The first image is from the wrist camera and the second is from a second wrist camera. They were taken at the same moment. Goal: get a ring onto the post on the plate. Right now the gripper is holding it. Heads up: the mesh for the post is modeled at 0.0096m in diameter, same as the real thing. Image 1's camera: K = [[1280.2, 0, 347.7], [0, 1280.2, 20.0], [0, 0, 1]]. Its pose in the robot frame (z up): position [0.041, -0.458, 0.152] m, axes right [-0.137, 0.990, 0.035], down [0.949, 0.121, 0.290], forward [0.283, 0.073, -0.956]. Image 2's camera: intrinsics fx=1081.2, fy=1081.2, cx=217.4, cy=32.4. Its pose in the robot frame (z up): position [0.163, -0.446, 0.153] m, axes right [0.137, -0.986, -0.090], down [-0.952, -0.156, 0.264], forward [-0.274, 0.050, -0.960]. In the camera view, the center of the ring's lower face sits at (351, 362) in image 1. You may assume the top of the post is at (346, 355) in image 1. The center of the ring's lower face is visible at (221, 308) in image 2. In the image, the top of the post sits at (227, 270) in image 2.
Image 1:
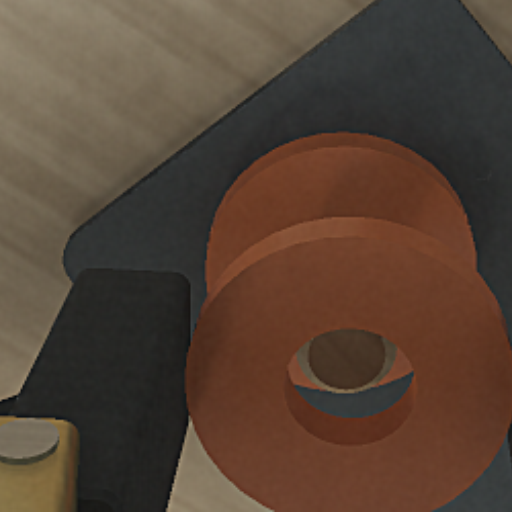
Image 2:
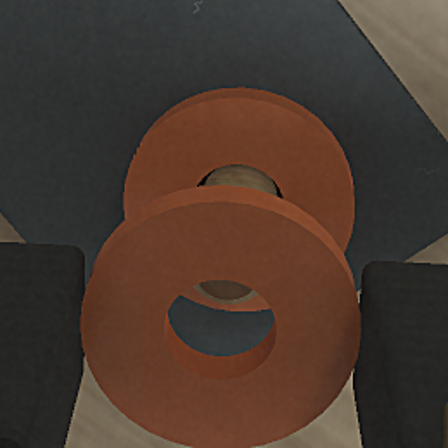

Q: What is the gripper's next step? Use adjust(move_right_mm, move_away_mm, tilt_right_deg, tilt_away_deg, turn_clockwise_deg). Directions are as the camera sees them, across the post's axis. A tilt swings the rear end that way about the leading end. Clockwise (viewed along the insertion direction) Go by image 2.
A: adjust(-0.1, -2.2, -4, 0, 0)
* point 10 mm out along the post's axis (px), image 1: (350, 417)
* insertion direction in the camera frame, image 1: [-0.03, -0.29, 0.96]
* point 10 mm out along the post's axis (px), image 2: (219, 316)
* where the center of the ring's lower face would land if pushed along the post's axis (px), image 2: (224, 287)
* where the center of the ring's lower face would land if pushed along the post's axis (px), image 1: (349, 335)
